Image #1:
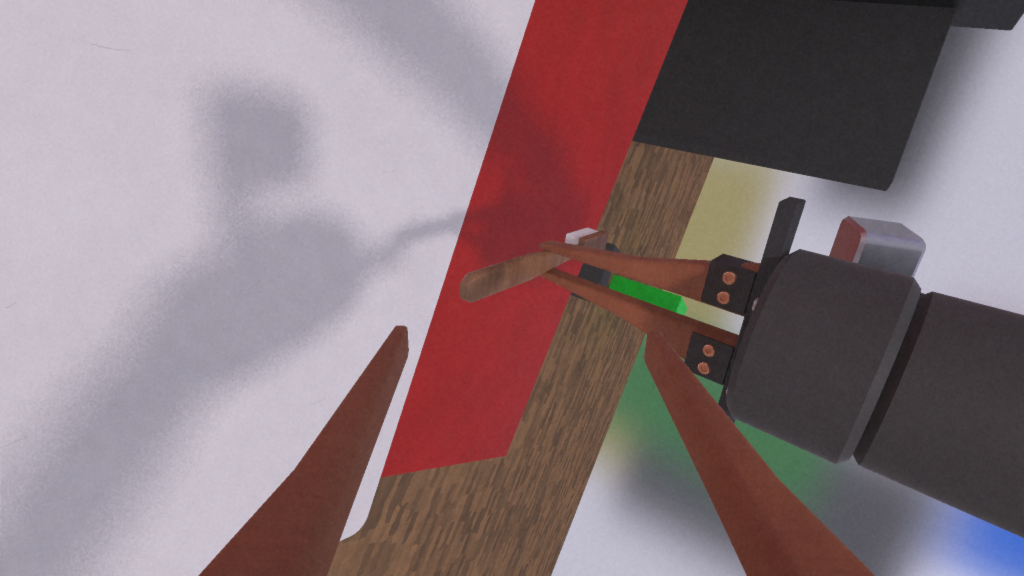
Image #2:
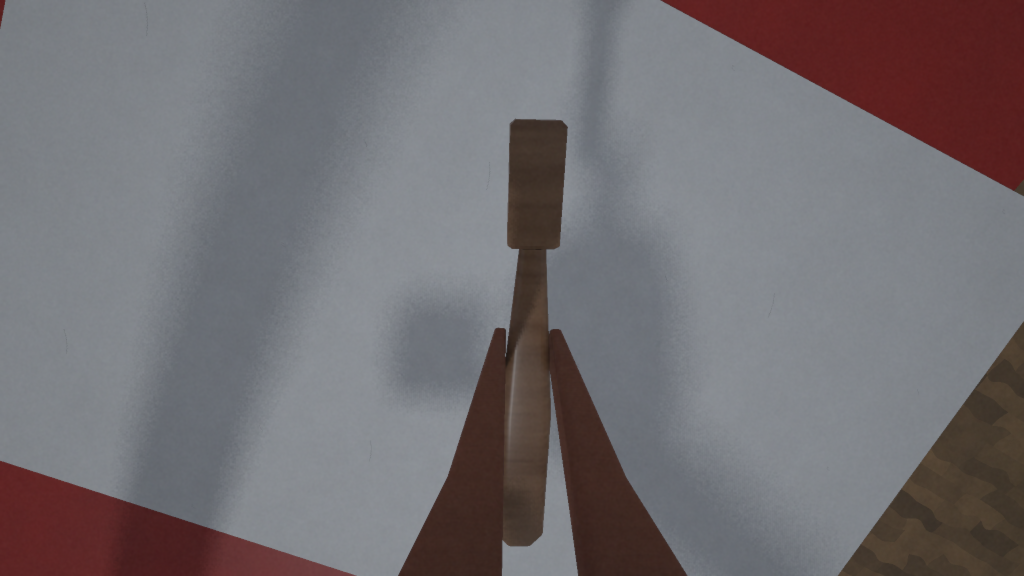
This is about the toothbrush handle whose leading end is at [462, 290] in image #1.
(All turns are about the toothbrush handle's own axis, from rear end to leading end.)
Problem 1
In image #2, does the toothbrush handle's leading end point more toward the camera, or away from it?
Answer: Away
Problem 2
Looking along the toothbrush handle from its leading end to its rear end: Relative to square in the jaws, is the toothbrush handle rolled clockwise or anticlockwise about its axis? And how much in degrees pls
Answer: 2.2° clockwise
